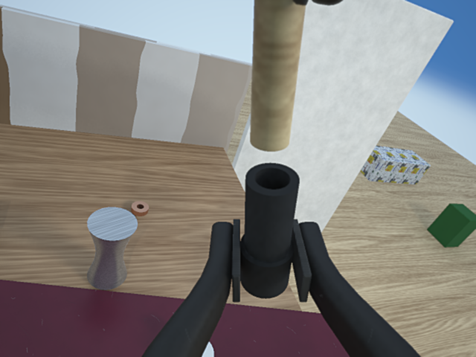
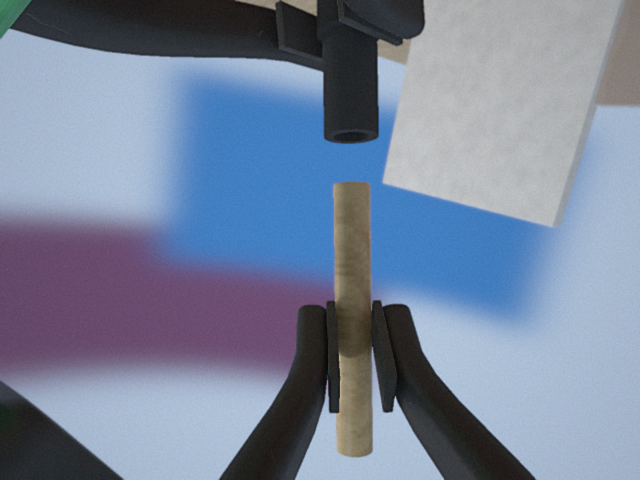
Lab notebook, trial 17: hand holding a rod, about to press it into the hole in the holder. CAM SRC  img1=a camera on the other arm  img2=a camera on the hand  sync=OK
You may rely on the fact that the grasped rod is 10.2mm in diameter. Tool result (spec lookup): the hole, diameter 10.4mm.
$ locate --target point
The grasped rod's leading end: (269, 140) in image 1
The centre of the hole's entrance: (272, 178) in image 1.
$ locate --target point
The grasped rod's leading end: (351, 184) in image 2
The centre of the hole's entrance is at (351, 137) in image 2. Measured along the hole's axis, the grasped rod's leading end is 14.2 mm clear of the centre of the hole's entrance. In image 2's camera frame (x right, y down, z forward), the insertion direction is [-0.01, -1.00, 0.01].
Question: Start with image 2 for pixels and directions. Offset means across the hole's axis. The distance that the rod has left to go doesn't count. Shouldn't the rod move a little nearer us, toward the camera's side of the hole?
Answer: No
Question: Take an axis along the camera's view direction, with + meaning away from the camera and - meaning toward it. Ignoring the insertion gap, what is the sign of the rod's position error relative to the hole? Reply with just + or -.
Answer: -
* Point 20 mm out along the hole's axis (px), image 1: (277, 115)
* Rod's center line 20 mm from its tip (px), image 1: (275, 62)
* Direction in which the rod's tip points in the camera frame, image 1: [0.00, 0.78, 0.63]
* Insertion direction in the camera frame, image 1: [0.00, 0.78, 0.62]
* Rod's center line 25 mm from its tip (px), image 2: (352, 273)
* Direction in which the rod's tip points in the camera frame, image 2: [-0.01, -1.00, 0.01]
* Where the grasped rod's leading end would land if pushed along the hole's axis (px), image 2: (351, 134)
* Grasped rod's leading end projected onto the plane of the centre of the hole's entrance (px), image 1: (266, 183)
